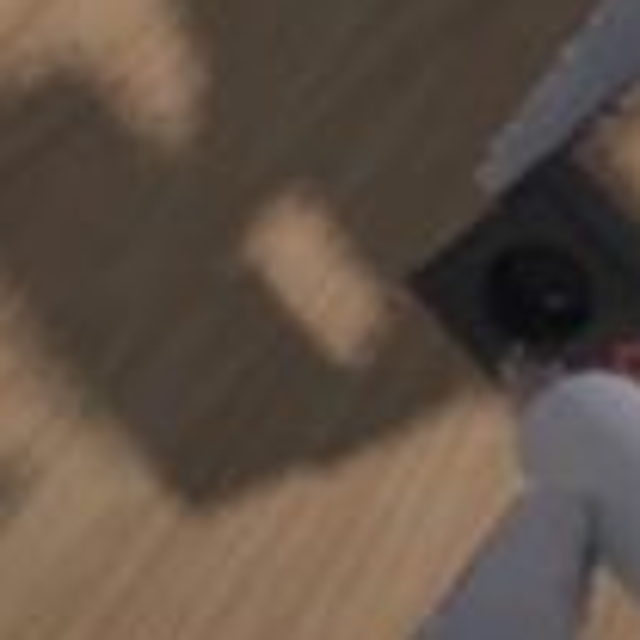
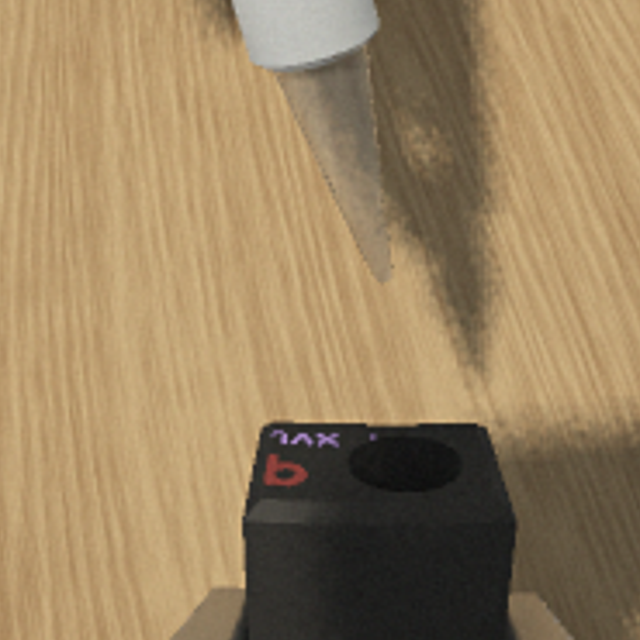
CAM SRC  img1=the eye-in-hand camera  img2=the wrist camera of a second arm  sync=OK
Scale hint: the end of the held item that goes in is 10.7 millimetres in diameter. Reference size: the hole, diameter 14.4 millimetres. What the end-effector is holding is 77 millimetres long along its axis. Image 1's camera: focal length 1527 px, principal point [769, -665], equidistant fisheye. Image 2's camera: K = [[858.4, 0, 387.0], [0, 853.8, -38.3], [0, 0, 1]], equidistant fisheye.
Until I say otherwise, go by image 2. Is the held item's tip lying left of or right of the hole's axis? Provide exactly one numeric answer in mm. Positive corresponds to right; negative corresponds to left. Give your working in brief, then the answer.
Tip at [384, 277], hole at [405, 462]
Gap along the axis ≈ 24.2 mm
Pushed straight in, it lands at [380, 450]
Its miss has a component of 26.0 px left
Scale that way ≈ 8.04 px/mm
Offset = 26.0 / 8.04 = 3.2 mm
=> -3.2
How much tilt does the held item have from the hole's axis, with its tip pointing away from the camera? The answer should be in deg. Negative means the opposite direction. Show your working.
If it were straight, the held item would be seen about 72° from end-on
It's seen about 57° from end-on
Its rear end leans 72 - 57 = 15° closer to the camera, so its tip points farther from the camera
=> 15
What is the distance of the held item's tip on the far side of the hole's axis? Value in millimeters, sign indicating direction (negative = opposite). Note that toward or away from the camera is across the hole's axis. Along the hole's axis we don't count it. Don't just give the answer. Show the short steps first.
Tip at [384, 277], hole at [405, 462]
Gap along the axis ≈ 24.2 mm
Pushed straight in, it lands at [380, 450]
Its miss has a component of 11.3 px farther from the camera
Scale that way ≈ 3.84 px/mm
Offset = 11.3 / 3.84 = 2.9 mm
=> 2.9
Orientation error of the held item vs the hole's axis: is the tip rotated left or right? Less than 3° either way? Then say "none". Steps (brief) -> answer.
Tip at [384, 277]
30 mm back along its center line: [316, 49]
If it were straight, that would be at [391, 28]
The difference has a component of 69.5 px left
At about 9.03 px/mm, that's 69.5 / 9.03 = 7.7 mm
Its rear end leans asin(7.7 / 30) = 15° that way, so its tip points right
=> right
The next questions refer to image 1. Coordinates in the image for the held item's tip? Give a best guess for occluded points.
[508, 365]
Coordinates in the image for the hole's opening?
[537, 295]
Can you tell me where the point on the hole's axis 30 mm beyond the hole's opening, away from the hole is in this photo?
[503, 338]
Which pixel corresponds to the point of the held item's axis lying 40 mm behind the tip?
[622, 470]
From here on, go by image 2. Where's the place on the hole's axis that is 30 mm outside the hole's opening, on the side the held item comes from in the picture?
[413, 239]
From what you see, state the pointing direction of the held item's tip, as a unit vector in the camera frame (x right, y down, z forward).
[0.24, 0.95, 0.22]
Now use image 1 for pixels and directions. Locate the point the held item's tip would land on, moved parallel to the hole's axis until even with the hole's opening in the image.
[534, 327]
